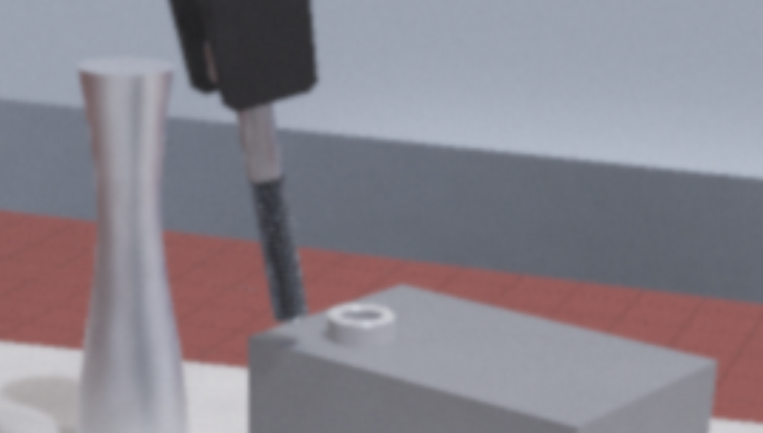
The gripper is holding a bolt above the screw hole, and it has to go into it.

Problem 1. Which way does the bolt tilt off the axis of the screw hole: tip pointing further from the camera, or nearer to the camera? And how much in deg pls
further, 5°
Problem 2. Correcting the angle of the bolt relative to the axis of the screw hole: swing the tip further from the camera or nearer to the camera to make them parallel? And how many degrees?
nearer, 5°
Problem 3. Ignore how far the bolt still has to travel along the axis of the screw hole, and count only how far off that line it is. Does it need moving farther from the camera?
Yes.
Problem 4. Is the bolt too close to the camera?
Yes.
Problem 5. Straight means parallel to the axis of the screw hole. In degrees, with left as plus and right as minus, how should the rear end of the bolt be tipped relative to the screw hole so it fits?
-10°
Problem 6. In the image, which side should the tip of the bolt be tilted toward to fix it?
Left
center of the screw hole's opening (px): (360, 313)
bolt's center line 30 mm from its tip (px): (258, 135)
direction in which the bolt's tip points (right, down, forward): [0.15, 0.86, 0.49]
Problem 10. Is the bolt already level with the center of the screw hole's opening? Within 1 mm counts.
yes
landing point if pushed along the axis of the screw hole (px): (291, 320)
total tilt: 11°
